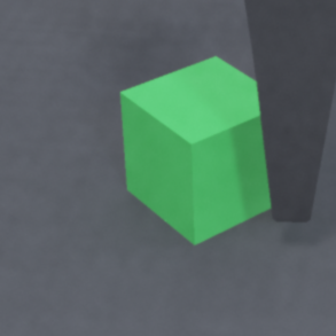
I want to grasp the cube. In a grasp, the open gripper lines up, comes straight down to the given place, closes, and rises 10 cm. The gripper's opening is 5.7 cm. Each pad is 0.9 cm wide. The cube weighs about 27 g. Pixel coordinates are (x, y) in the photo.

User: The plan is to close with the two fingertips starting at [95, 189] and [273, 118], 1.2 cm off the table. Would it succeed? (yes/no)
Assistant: yes
